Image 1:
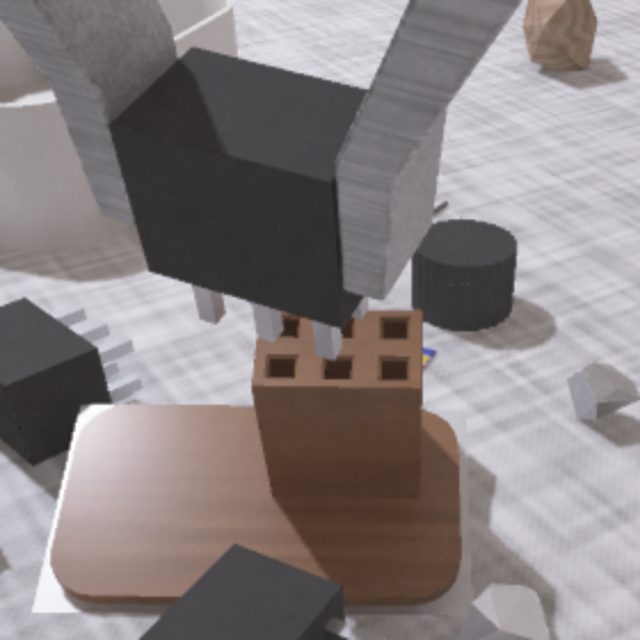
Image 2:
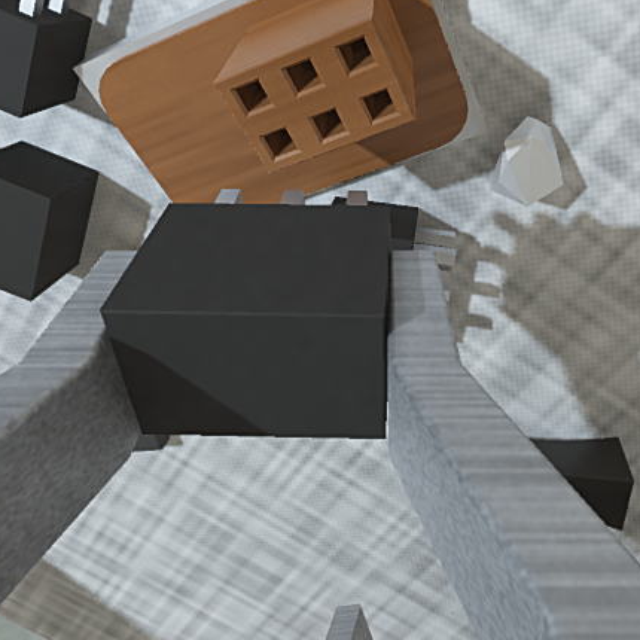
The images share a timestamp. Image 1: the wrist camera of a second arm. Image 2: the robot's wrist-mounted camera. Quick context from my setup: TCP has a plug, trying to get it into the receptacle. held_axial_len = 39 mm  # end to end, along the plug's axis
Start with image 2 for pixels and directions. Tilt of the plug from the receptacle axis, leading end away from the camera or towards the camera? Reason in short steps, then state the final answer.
Leading end at (297, 224)
30 mm back along its center line: (266, 334)
If it were straight, that would be at (271, 339)
The difference has a component of 3.8 px towards the camera
At about 4.55 px/mm, that's 3.8 / 4.55 = 0.8 mm
Its tail end leans asin(0.8 / 30) = 2° that way, so its leading end points away from the camera
=> Away
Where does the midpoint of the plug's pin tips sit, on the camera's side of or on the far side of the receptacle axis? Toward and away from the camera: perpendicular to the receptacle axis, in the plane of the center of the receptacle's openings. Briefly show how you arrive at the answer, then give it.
Image 2: leading end at (297, 224), receptacle at (316, 102)
Image 1: leading end at (284, 313), receptacle at (339, 346)
Let g be the gap along the axis, d the offset away from image 2's camera, and s the offset to the right in image 2
s ≈ 2.1 mm
In image 2 it looks 23.8 mm out along the axis: 0.43 g + 0.9 d - 0.02 s = 23.8
In image 1 it looks 6.5 mm out along the axis: 0.72 g - 0.5 d - 0.49 s = 6.5
Solving: g = 21.7 mm, d = 16.1 mm
=> Far side
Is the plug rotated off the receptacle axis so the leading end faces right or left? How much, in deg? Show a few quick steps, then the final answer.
Leading end at (297, 224)
30 mm back along its center line: (266, 334)
If it were straight, that would be at (271, 339)
The difference has a component of 6.3 px left
At about 6.61 px/mm, that's 6.3 / 6.61 = 1.0 mm
Its tail end leans asin(1.0 / 30) = 2° that way, so its leading end points right
=> Right, 2°
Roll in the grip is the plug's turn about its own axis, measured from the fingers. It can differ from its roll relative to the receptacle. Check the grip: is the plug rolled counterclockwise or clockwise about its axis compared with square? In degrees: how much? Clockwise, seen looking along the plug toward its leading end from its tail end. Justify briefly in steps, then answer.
Across its leading end, its midline runs from (227, 223) to (368, 225)
Square in the fingers, that would run from (227, 223) to (368, 225)
So it's rolled about 0°
=> 0°
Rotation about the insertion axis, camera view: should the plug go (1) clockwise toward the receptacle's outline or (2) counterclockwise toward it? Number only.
2
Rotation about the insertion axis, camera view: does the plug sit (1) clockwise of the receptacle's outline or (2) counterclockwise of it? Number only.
1
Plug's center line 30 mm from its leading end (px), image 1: (264, 164)
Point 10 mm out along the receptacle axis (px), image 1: (336, 310)
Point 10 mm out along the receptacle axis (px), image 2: (311, 123)
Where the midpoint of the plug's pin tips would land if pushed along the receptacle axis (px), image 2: (310, 167)
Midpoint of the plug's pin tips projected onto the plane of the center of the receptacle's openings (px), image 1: (296, 394)
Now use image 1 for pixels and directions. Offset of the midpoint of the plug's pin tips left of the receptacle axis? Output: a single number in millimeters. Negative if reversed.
10.1
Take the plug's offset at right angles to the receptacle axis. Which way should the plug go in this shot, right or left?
It should go right.
